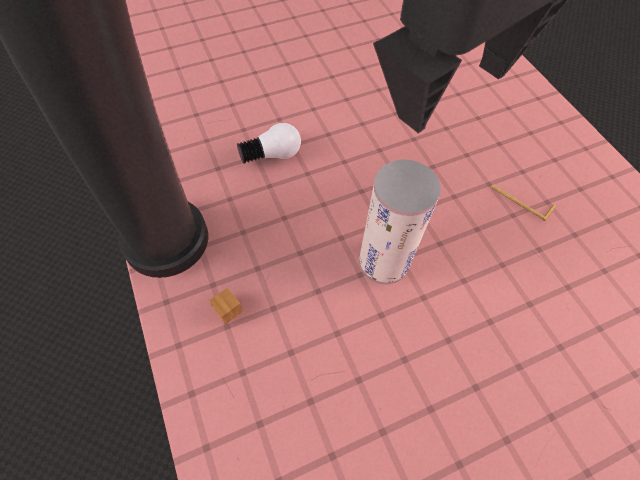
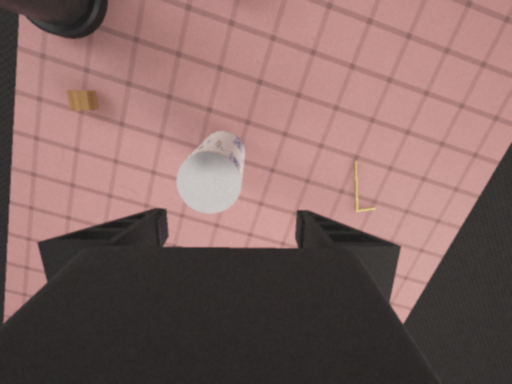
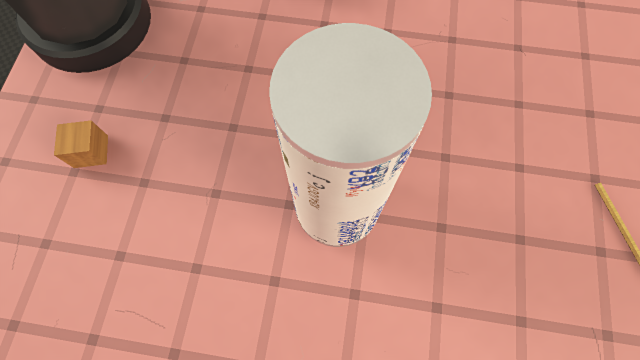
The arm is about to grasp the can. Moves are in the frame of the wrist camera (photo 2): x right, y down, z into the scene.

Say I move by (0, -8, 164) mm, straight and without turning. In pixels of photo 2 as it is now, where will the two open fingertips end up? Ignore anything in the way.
(211, 199) and (275, 200)

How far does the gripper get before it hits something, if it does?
About 80 mm

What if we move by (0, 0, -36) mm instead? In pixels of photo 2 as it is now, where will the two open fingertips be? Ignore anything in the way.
(143, 230) and (306, 232)

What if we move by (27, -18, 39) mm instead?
(223, 191) and (326, 192)

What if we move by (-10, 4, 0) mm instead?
(150, 228) and (278, 230)

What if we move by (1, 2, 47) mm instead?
(188, 219) and (288, 220)
